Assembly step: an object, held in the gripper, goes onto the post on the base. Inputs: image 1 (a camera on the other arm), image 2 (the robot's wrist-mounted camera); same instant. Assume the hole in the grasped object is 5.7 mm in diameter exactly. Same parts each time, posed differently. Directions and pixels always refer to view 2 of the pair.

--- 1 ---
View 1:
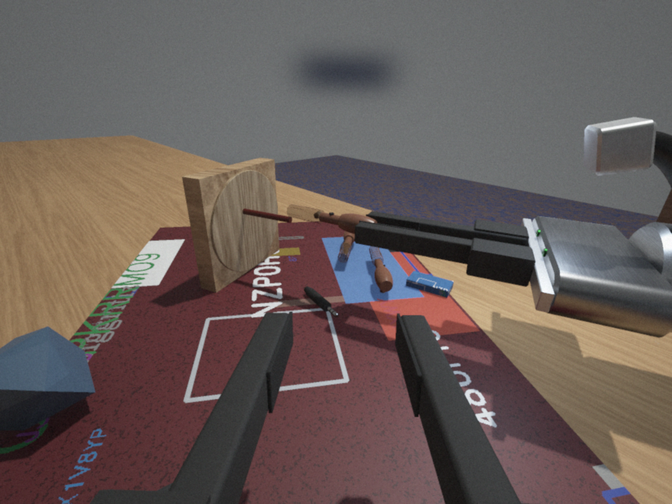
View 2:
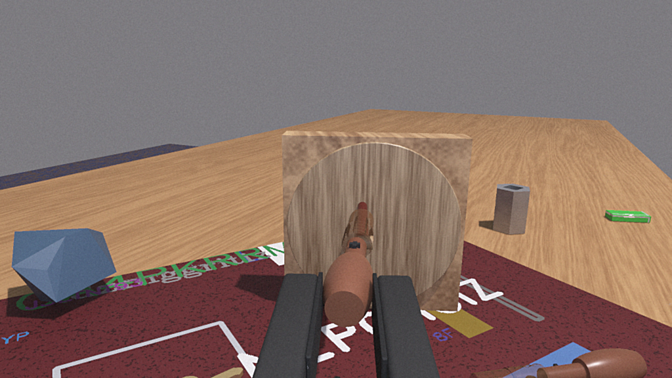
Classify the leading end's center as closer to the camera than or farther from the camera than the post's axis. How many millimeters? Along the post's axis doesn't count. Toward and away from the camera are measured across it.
Closer, 9.0 mm
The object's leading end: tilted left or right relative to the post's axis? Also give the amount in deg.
Right, 4°
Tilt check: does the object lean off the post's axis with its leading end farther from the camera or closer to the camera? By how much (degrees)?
0°
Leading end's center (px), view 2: (361, 220)
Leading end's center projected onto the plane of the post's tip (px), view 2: (361, 220)
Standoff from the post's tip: 0.5 mm

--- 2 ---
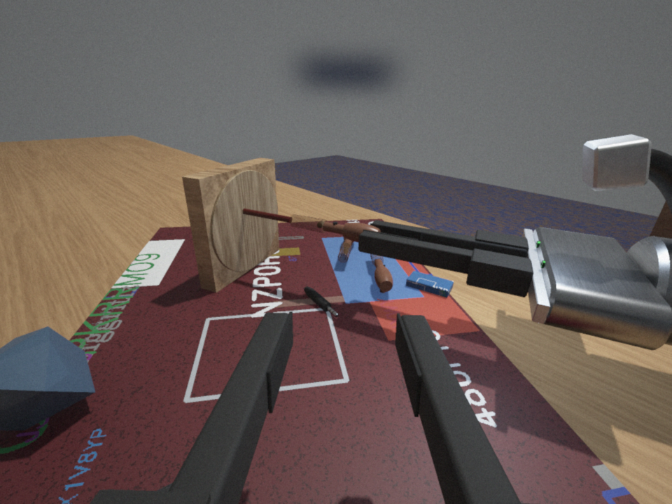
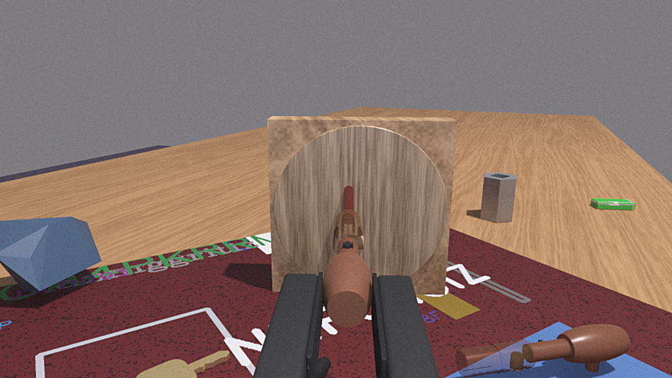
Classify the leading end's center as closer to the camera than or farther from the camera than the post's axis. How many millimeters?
0.0 mm
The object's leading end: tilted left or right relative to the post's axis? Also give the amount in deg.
0°
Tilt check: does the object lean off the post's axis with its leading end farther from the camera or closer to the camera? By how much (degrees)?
0°
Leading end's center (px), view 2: (348, 220)
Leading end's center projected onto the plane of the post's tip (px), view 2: (348, 219)
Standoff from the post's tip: 2.3 mm
